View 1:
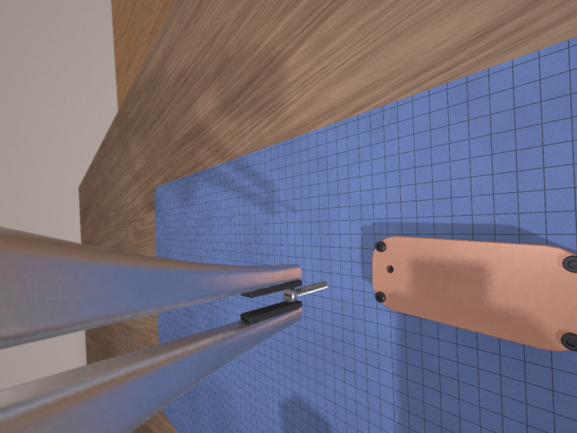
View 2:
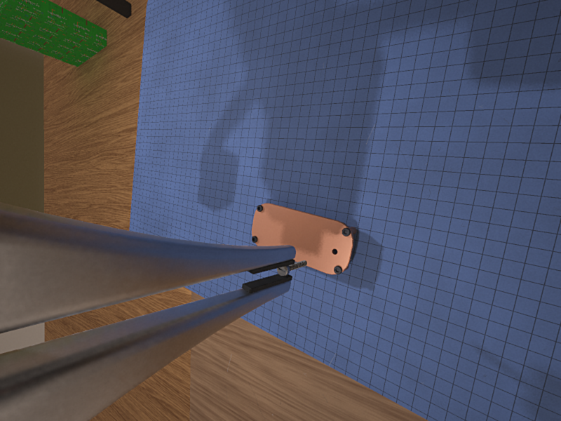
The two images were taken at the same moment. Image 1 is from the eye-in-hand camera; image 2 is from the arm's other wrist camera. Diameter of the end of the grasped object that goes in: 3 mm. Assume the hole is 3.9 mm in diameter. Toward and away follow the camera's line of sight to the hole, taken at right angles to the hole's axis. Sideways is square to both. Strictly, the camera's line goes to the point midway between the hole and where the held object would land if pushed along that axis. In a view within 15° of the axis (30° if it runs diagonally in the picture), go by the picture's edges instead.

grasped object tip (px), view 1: (325,284)
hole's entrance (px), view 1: (390,269)
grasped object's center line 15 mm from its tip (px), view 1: (298,292)
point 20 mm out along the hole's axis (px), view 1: (365,274)
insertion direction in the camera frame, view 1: [0.76, -0.02, 0.65]
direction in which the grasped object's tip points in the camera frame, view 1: [0.75, -0.05, 0.66]
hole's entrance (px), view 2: (334,251)
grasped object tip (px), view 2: (304,263)
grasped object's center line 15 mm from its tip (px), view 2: (288,267)
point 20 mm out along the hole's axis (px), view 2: (321,256)
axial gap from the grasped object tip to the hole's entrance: 44 mm
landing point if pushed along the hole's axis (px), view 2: (337,250)
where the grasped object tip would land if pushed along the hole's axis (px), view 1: (387,271)
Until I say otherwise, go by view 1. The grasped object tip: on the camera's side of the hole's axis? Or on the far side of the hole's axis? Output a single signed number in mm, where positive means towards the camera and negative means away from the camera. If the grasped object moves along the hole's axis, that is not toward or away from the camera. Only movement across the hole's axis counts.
-2
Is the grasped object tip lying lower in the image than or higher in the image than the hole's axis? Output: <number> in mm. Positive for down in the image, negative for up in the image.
1
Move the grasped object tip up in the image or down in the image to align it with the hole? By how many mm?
1 mm up
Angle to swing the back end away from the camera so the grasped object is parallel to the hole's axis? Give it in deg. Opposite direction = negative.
1
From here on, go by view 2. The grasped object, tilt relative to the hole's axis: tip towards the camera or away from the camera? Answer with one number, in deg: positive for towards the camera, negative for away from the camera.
0
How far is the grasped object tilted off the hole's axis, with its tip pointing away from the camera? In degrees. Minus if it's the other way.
0
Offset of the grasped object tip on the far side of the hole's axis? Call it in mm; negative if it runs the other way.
-2
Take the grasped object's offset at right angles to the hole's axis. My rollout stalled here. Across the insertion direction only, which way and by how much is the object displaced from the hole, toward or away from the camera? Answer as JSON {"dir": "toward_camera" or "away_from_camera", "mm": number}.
{"dir": "toward_camera", "mm": 2}
